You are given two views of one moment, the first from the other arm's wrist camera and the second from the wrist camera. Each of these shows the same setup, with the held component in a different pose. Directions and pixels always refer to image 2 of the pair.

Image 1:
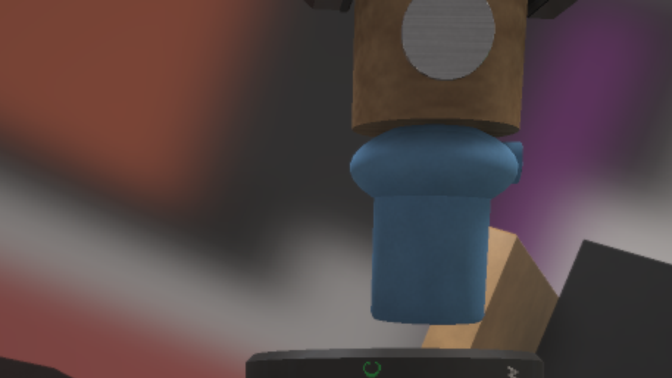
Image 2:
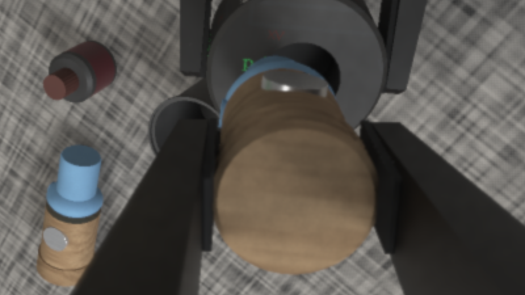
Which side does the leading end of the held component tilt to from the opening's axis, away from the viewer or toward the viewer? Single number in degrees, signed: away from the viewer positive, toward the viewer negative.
10.5

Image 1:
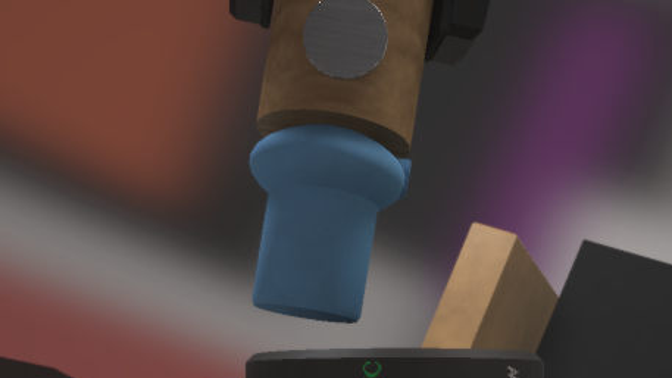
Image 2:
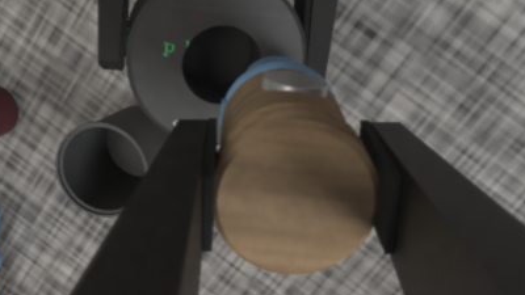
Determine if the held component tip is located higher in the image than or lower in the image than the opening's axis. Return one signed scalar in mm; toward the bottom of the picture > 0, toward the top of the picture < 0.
6.3
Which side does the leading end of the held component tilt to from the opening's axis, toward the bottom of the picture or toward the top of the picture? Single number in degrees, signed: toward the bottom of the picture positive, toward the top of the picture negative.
0.7

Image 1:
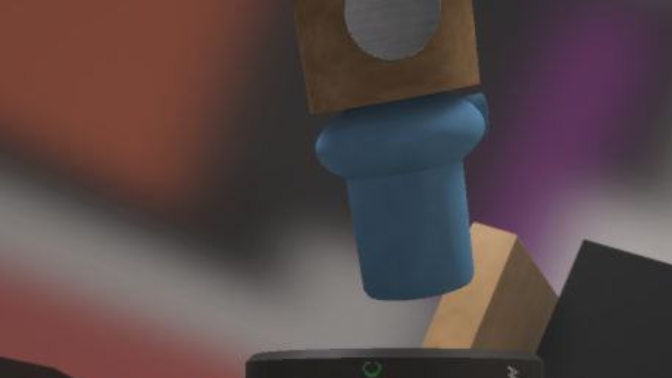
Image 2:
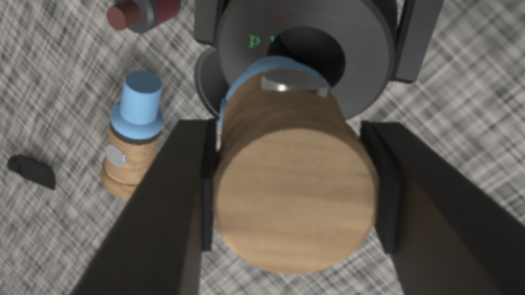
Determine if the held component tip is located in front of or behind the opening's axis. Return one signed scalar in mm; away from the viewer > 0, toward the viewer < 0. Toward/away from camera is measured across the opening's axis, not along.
4.0
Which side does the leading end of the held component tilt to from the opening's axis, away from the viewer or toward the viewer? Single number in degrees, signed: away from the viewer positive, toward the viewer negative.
21.3
